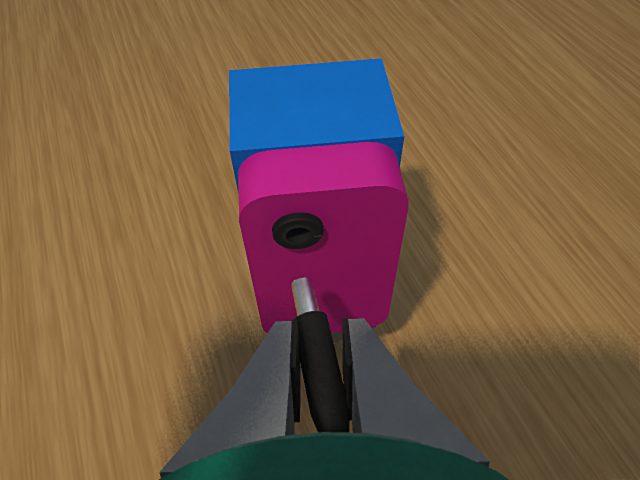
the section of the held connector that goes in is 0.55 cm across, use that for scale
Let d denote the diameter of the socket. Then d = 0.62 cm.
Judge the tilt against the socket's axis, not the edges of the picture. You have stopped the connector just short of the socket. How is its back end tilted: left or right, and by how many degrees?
Right, 5.9°
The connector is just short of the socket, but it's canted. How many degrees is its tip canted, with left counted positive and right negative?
+5.9°
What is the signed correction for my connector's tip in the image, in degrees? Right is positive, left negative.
5.9°
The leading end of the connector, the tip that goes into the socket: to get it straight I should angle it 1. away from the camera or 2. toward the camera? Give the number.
1
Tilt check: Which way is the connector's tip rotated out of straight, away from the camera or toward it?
The tip is rotated 2.2° toward the camera.
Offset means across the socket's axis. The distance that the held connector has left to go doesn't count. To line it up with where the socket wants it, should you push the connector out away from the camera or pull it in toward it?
Pull in
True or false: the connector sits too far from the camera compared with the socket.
True
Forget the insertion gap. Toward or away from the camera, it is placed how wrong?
Too far away from the camera
